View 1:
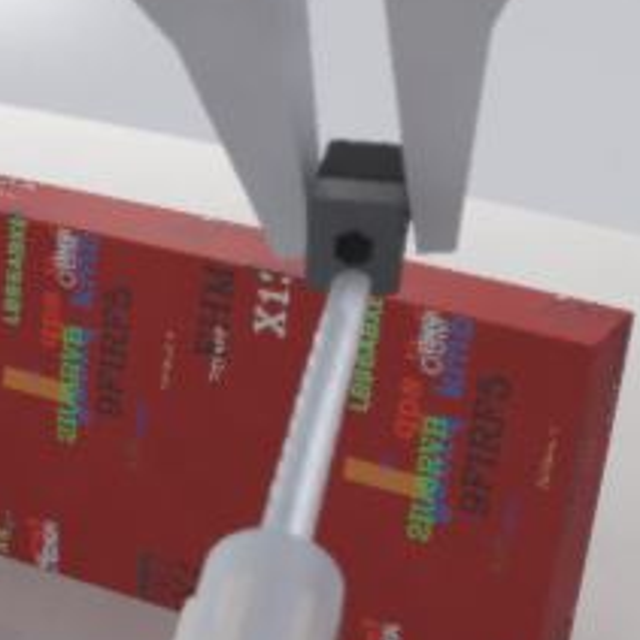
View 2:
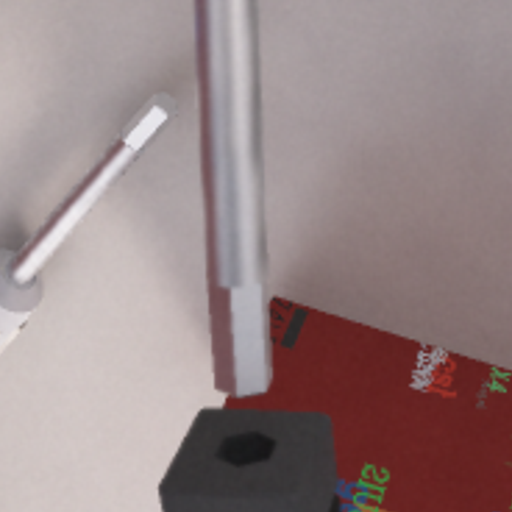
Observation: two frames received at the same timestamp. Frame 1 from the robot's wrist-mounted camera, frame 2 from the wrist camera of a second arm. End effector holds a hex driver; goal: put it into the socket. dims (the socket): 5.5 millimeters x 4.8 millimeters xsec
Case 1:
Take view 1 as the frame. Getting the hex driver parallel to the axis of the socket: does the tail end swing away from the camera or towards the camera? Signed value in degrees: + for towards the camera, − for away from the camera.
5.6
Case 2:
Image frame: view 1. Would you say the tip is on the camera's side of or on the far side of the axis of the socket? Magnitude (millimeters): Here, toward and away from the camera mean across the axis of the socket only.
3.0 mm to the far side
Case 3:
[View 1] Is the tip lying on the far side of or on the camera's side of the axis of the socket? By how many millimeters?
3.0 mm to the far side
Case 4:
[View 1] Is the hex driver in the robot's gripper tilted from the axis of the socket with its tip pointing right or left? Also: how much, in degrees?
1.2° right
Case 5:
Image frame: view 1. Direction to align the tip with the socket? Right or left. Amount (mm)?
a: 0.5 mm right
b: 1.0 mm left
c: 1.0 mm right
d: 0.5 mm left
b
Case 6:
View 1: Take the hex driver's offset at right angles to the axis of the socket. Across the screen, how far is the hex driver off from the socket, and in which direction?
1.0 mm to the right
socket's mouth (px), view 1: (353, 248)
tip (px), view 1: (352, 285)
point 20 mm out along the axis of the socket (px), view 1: (336, 319)
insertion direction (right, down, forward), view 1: [0.00, -0.54, 0.84]
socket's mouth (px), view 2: (246, 448)
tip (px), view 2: (244, 386)
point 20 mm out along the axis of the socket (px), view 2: (216, 231)
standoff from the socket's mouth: 4.2 mm
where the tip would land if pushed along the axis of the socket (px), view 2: (249, 428)
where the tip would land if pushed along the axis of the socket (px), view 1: (356, 271)
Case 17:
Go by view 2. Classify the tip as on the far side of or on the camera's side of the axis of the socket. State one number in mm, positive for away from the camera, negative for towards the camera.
3.1
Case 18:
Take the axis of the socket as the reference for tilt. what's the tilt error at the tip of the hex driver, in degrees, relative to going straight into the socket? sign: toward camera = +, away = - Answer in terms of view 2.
+4.3°
